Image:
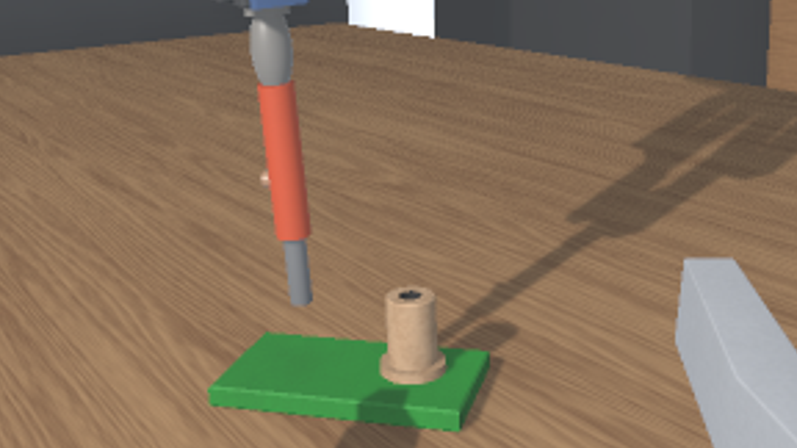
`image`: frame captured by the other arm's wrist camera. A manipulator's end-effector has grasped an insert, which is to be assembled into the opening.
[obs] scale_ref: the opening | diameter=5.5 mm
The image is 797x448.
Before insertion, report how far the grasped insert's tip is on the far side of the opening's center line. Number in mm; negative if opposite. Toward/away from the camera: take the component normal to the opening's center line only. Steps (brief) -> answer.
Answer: Tip at (301, 301), opening at (410, 295)
Gap along the axis ≈ 5.8 mm
Pushed straight in, it lands at (303, 326)
Its miss has a component of 23.9 px closer to the camera
Scale that way ≈ 1.73 px/mm
Offset = 23.9 / 1.73 = 13.8 mm
So: -13.8

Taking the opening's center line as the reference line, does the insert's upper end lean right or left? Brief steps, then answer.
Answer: Tip at (301, 301)
50 mm back along its center line: (274, 75)
If it were straight, that would be at (286, 74)
The difference has a component of 10.8 px left
At about 4.97 px/mm, that's 10.8 / 4.97 = 2.2 mm
Its upper end leans asin(2.2 / 50) = 3° that way, so its tip points right
So: left
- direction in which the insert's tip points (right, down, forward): [0.07, 0.96, 0.28]
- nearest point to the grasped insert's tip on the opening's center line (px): (409, 272)
